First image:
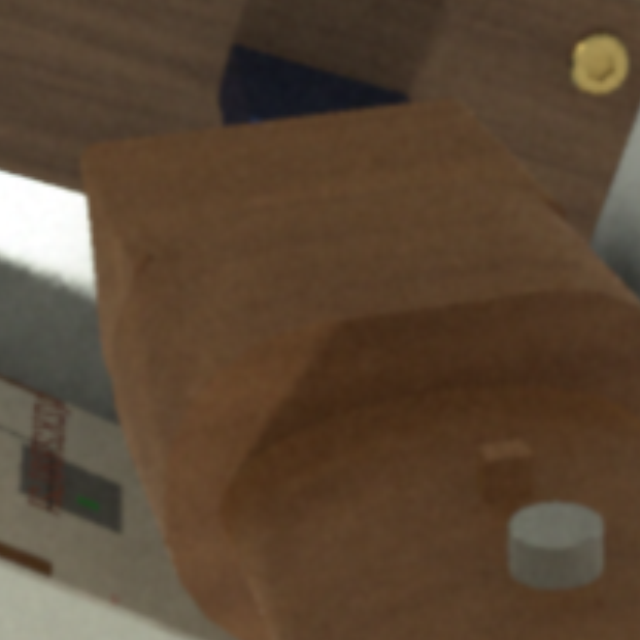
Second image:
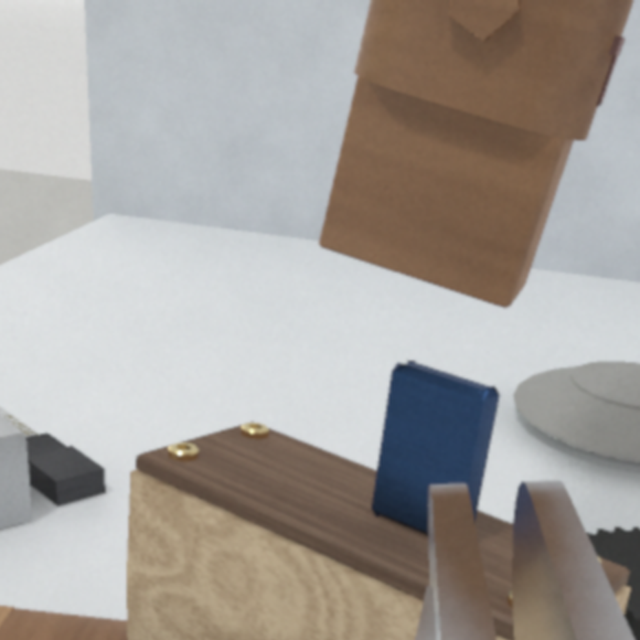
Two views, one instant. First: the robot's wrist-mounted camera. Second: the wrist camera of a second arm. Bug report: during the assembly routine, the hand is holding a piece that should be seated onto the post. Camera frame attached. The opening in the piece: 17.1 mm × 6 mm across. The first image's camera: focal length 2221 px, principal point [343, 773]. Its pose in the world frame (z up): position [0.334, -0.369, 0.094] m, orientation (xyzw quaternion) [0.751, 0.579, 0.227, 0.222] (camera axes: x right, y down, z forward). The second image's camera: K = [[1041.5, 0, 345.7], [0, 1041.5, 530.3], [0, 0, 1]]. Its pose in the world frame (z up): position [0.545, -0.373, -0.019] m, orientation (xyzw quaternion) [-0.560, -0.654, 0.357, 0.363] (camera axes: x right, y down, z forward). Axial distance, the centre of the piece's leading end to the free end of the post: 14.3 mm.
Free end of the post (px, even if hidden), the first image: [342, 179]
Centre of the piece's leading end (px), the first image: [282, 234]
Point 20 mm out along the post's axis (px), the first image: [373, 267]
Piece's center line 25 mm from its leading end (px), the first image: [370, 372]
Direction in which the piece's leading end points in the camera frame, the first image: [-0.24, -0.54, 0.81]
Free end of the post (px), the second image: [446, 374]
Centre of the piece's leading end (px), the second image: [424, 266]
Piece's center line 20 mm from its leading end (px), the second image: [466, 119]
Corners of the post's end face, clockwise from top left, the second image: [393, 362], [410, 358], [500, 387], [484, 392]
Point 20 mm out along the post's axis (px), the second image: [470, 233]
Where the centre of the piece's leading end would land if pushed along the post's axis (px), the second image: [409, 365]
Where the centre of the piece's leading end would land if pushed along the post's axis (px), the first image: [266, 173]
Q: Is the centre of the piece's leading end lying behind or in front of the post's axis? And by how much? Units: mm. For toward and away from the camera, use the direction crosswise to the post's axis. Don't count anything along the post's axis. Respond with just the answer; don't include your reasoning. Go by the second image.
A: 2.0 mm behind
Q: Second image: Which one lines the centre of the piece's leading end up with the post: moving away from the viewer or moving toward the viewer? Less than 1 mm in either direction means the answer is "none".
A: Toward
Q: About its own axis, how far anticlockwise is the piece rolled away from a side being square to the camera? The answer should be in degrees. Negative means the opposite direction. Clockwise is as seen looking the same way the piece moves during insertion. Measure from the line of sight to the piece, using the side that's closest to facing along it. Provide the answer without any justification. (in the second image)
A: -9
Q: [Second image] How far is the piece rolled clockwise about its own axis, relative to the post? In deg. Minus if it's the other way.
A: -21
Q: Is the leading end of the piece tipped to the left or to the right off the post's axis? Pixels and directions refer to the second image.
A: Left
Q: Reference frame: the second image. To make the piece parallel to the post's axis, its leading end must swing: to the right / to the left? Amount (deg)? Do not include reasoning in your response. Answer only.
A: 7° right
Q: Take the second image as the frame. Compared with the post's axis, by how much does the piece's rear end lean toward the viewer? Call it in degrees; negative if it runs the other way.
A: 3
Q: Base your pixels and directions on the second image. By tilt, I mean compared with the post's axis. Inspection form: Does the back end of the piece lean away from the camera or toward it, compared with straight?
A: The back end leans 3° toward the camera.
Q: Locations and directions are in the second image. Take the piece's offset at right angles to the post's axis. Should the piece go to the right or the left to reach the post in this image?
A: The right
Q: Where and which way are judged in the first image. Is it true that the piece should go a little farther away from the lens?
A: Yes
